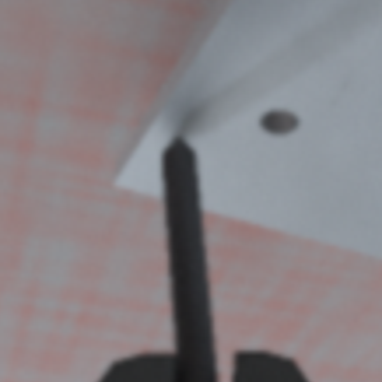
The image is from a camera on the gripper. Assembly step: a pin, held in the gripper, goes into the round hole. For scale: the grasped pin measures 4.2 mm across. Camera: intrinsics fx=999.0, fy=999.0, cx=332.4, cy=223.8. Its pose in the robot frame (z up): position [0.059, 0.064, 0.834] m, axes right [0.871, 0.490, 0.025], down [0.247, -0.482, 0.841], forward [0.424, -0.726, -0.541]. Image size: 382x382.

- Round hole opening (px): (279, 122)
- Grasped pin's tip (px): (177, 138)
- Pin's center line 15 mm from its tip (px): (186, 246)
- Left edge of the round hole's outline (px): (259, 121)
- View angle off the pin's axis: 51°
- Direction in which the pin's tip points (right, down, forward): [-0.15, -0.83, 0.54]
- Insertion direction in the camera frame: [-0.02, -0.84, 0.54]
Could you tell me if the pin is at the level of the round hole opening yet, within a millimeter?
Yes
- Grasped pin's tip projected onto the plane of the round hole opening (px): (177, 137)
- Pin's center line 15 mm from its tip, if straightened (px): (169, 248)
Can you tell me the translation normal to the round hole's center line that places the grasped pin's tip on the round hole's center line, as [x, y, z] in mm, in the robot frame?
[9.3, 7.9, 0.0]
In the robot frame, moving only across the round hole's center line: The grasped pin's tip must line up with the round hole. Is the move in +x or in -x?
+x
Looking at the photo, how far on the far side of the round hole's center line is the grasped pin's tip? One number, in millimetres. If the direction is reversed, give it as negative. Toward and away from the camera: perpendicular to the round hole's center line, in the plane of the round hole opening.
3.7
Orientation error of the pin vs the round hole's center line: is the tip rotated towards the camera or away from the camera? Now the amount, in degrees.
1° away
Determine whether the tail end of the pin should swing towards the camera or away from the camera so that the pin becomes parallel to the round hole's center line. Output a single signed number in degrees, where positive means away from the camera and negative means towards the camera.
1
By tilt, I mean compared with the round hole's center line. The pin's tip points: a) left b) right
a
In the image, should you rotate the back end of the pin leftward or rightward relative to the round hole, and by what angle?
Leftward, 7°
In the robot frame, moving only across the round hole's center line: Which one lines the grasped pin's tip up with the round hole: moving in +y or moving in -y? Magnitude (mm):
7.9 mm +y
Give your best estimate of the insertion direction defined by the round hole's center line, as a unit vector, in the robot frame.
[0.00, 0.00, -1.00]
